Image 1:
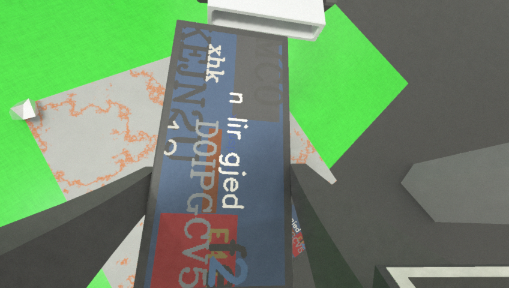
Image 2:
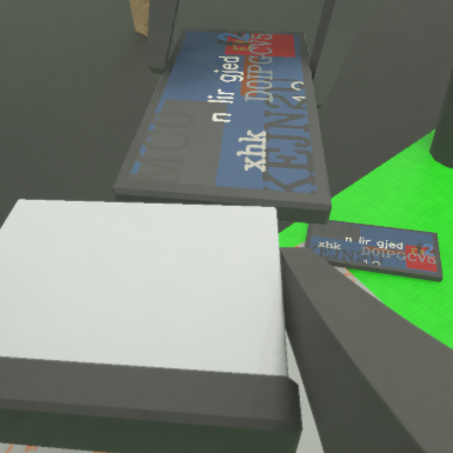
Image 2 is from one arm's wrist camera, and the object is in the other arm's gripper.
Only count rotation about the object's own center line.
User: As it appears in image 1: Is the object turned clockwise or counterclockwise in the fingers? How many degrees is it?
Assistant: clockwise, 12°
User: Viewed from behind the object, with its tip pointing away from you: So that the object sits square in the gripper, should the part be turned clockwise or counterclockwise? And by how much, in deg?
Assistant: counterclockwise, 12°
